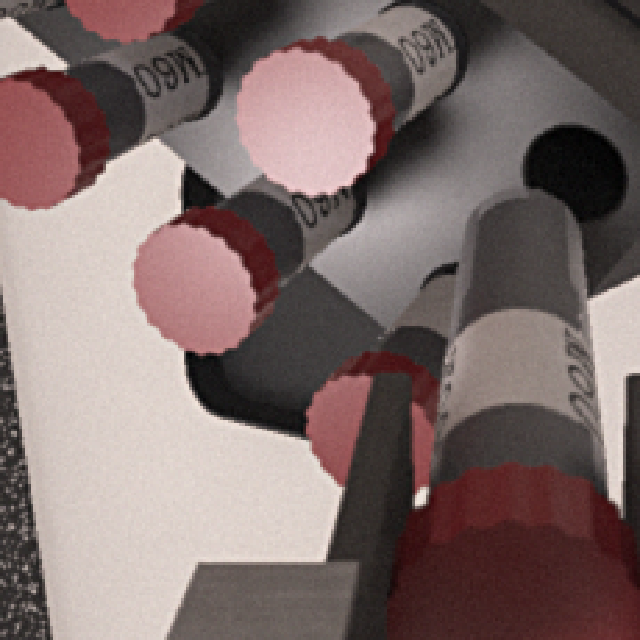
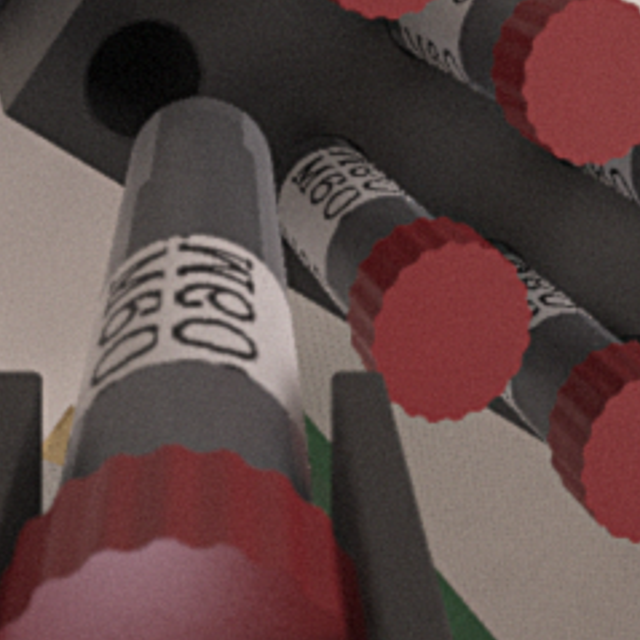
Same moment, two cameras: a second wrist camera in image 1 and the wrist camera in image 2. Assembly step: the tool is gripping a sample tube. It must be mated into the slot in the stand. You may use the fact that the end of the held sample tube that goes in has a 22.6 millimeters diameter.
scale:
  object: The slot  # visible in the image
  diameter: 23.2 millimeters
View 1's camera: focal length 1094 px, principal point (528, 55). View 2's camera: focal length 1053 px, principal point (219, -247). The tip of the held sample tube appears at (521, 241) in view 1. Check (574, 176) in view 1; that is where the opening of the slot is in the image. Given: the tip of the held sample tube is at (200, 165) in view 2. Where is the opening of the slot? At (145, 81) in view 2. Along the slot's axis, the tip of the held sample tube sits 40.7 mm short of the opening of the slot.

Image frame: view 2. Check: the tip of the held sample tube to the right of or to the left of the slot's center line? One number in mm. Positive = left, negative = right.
0
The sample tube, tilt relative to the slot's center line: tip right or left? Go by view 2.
Right
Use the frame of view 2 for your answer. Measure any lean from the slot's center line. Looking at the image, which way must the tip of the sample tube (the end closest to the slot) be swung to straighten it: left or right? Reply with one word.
left
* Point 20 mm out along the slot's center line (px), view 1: (551, 209)
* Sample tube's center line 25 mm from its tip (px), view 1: (520, 301)
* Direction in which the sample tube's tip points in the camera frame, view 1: [0.00, -0.25, 0.97]
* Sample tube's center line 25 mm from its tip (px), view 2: (197, 237)
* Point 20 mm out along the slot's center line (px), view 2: (169, 113)
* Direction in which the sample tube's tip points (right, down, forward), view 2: [0.00, 0.00, 1.00]
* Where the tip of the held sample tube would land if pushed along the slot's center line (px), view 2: (145, 90)
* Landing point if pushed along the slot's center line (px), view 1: (573, 168)
